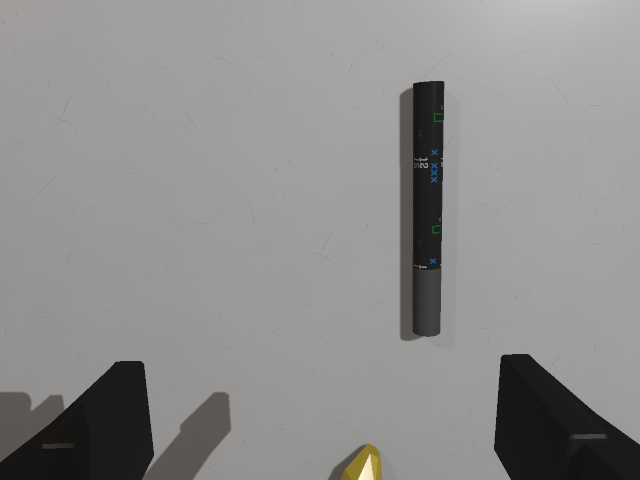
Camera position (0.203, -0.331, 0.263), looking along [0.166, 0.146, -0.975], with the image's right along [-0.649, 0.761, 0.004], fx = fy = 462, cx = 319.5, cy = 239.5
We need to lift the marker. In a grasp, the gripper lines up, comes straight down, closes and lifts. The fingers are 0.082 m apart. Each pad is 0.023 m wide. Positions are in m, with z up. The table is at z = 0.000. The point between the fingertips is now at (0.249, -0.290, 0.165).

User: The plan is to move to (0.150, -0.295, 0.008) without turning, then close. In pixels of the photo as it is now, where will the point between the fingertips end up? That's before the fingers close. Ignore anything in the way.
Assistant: (434, 103)

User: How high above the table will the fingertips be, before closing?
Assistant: 0.008 m

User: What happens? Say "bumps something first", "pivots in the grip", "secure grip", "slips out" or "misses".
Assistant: secure grip
